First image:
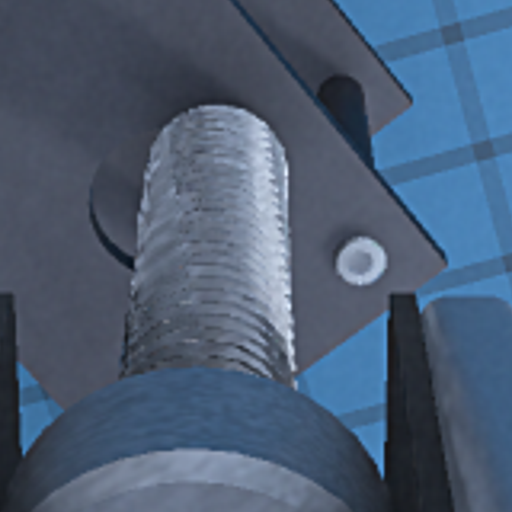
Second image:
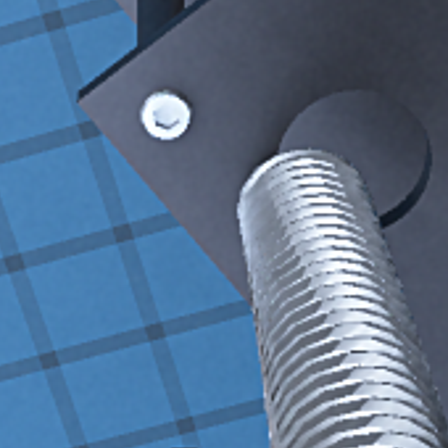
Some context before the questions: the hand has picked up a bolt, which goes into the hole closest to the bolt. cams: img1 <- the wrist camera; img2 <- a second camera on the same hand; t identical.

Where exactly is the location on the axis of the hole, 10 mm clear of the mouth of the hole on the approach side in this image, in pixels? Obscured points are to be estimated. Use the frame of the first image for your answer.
(163, 247)
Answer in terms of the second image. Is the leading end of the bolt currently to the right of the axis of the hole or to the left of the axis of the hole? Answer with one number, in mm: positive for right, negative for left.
-5.2
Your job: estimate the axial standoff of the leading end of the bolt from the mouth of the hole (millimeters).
1.1 mm
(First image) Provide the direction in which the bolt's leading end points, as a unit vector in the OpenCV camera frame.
[0.00, -0.40, 0.92]
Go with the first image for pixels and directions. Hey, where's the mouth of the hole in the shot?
(167, 205)
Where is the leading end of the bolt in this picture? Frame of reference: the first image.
(217, 168)
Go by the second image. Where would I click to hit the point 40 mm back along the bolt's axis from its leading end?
(355, 427)
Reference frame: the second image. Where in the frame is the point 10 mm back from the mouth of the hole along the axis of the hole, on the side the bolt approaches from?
(367, 206)
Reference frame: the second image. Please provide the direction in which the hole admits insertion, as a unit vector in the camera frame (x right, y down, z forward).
[0.00, -0.41, 0.91]
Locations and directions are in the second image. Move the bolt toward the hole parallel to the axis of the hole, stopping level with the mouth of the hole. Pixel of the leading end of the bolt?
(303, 203)
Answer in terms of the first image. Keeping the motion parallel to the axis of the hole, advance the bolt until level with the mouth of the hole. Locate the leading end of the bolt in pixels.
(217, 163)
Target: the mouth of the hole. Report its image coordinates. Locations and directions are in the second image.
(354, 164)
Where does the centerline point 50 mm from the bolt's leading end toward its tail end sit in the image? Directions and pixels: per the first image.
(204, 424)
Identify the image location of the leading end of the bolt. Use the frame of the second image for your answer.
(304, 208)
